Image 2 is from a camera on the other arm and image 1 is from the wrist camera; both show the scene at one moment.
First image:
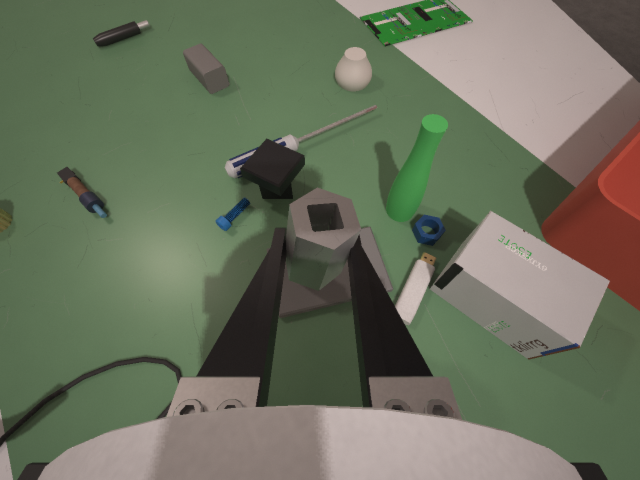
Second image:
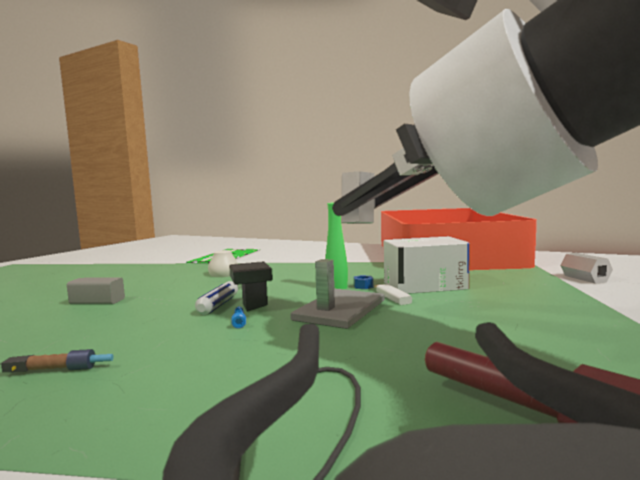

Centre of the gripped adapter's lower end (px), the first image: [312, 263]
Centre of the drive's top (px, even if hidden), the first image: [294, 244]
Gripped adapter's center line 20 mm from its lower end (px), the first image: [319, 236]
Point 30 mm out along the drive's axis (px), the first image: [288, 210]
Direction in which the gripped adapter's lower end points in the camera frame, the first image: [-0.15, 0.52, 0.84]
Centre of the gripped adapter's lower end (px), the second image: [357, 223]
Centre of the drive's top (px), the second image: [324, 260]
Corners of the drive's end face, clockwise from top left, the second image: [314, 261], [321, 258], [333, 259], [327, 262]
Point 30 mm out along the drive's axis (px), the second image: [322, 215]
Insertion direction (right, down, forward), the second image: [0.03, 0.99, 0.14]
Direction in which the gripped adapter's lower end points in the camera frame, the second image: [-0.01, 1.00, -0.02]
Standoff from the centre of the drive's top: 24.7 mm
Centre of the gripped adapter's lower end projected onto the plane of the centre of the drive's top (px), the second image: [358, 261]
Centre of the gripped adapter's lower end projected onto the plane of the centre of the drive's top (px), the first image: [313, 285]

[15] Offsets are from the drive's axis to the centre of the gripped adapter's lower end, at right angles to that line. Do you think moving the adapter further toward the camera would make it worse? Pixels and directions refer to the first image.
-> Yes

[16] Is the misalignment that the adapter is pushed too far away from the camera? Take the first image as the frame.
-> No

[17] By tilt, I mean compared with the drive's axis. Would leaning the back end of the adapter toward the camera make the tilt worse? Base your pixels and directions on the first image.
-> No

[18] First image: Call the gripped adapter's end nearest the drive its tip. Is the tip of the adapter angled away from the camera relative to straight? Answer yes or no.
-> no

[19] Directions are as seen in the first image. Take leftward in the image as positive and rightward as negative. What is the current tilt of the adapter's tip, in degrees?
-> 9°

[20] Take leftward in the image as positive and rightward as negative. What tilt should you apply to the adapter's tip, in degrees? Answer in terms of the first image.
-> -9°

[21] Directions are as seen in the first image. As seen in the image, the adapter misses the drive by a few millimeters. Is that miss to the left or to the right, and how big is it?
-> To the right, 6.8 mm

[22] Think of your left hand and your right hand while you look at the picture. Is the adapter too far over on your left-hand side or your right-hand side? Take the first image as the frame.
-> It's too far over on the right-hand side.
